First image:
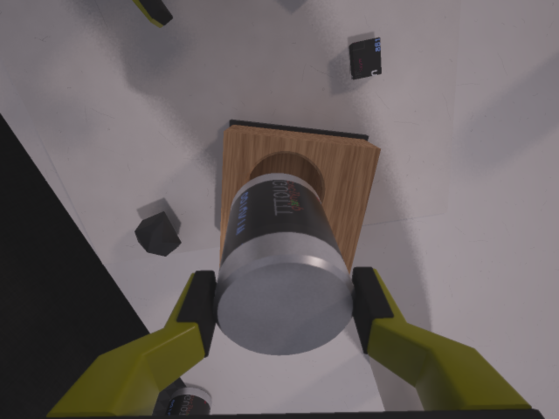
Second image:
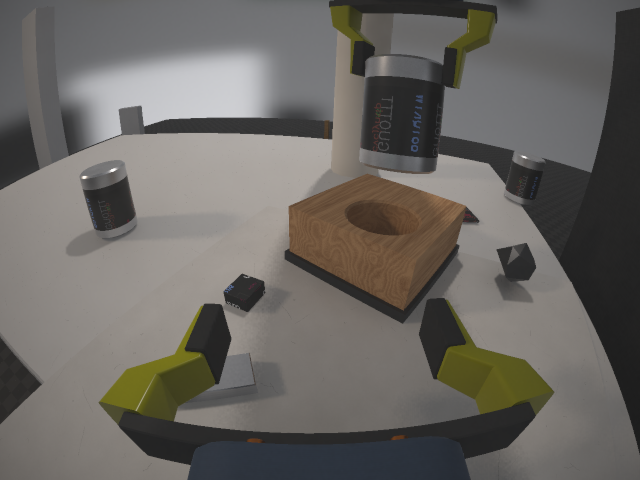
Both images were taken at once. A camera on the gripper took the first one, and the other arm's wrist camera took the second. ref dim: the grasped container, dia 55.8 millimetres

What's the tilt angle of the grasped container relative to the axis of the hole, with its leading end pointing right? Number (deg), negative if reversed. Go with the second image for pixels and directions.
1
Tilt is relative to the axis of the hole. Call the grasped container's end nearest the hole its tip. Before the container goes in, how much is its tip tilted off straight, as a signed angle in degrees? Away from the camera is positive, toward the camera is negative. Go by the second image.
-8°
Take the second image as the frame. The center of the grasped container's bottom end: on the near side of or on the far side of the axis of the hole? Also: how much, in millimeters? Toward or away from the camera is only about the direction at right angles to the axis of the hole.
2 mm to the near side
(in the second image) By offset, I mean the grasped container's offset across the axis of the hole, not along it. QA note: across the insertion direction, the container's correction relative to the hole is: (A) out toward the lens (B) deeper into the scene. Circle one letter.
B
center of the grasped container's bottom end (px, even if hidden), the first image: (276, 213)
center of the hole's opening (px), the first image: (284, 191)
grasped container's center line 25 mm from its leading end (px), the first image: (278, 237)
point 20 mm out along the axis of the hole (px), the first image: (284, 201)
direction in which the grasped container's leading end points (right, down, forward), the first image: [-0.06, -0.50, 0.86]
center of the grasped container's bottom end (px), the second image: (397, 166)
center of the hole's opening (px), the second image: (383, 215)
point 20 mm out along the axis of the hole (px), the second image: (386, 191)
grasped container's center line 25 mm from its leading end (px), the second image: (400, 132)
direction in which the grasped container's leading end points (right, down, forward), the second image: [-0.05, 0.92, 0.39]
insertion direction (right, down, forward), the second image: [-0.03, 0.85, 0.52]
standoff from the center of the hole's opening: 41 mm
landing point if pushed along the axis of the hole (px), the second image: (390, 217)
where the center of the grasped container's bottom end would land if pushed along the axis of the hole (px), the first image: (277, 191)
